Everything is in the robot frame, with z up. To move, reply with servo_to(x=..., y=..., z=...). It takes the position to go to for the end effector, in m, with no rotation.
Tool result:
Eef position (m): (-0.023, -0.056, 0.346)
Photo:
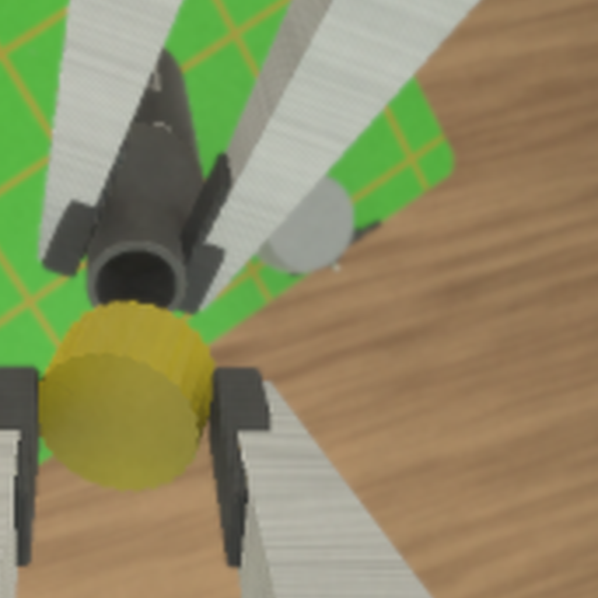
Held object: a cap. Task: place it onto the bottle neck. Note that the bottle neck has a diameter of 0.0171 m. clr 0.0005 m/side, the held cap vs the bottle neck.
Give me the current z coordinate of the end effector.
0.346 m
